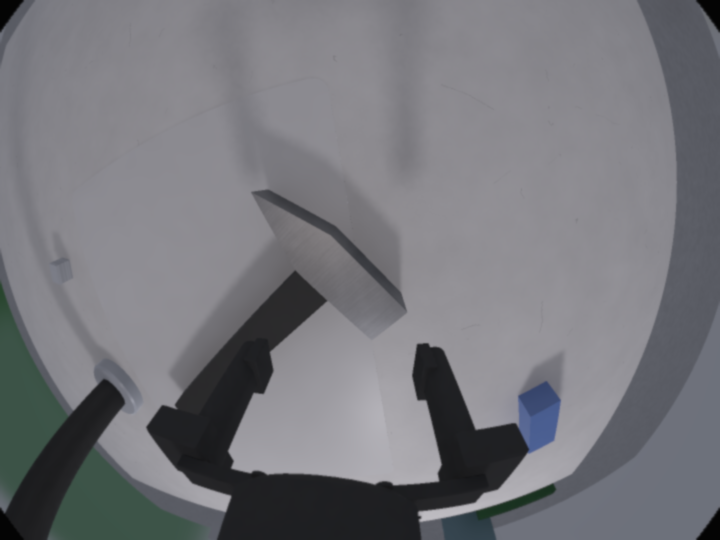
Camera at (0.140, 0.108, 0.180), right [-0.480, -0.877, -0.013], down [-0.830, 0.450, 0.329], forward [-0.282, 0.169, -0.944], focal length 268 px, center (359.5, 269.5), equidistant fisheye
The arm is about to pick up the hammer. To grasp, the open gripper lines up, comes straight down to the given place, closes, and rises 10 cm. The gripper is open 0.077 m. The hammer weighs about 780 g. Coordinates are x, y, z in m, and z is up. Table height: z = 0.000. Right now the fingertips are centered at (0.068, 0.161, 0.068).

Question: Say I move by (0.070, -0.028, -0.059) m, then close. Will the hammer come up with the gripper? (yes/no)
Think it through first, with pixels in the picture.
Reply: Open fingertips: (273, 203) and (392, 203)
Their height above the table: 0.009 m
Way in: a finger hits the hammer at (261, 211).
Answer: no
